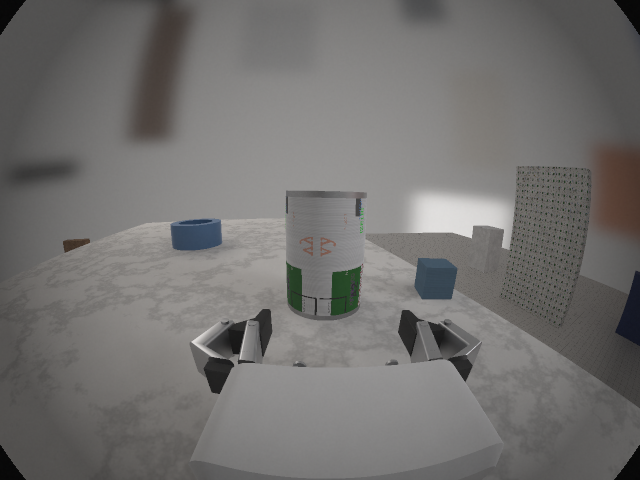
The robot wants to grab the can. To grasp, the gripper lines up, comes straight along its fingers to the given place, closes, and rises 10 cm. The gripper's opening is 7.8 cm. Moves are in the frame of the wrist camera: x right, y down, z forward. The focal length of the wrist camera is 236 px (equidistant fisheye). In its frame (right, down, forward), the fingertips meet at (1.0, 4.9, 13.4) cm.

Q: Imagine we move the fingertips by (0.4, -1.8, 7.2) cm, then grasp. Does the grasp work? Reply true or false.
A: false
